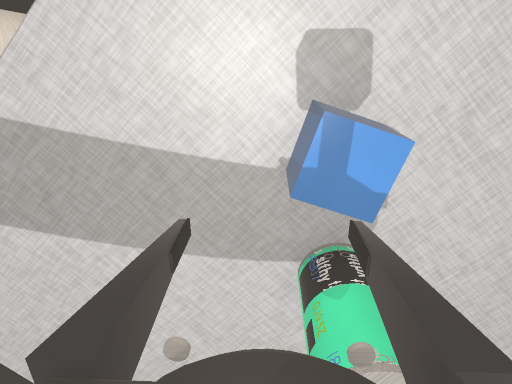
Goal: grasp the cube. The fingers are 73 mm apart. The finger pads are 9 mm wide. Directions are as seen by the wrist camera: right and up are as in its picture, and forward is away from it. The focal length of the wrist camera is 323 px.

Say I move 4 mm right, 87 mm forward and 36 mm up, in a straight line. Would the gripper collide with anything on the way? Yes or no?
Yes

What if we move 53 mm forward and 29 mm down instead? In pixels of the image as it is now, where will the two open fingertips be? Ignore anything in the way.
(207, 263) and (324, 265)

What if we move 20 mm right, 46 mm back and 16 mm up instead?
(224, 191) and (454, 193)

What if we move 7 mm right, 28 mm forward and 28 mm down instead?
(213, 271) and (347, 274)

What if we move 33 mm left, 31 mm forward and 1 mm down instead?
(143, 221) and (273, 223)

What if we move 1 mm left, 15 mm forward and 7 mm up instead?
(195, 209) and (338, 211)

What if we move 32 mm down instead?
(190, 294) and (348, 297)

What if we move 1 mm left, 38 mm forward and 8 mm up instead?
(201, 206) and (327, 207)

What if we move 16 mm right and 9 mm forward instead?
(226, 224) and (375, 226)
